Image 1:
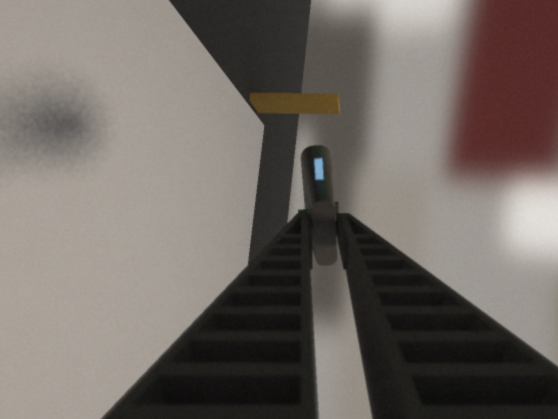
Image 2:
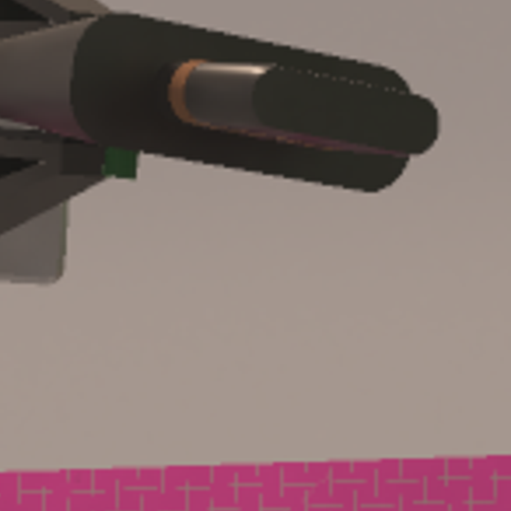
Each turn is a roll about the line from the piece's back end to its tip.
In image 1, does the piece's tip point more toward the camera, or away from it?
away
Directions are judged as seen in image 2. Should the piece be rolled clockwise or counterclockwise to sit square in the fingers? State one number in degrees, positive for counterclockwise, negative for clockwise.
+5
